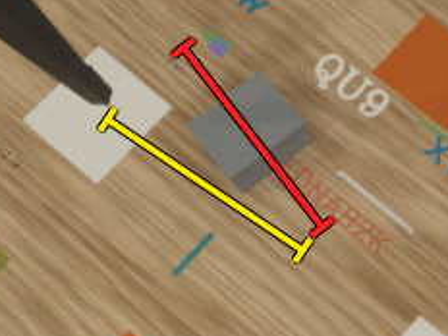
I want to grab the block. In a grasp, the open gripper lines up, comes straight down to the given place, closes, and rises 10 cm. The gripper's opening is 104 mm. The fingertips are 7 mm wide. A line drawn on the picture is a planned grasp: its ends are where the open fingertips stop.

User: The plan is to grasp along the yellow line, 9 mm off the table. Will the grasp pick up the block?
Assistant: No.
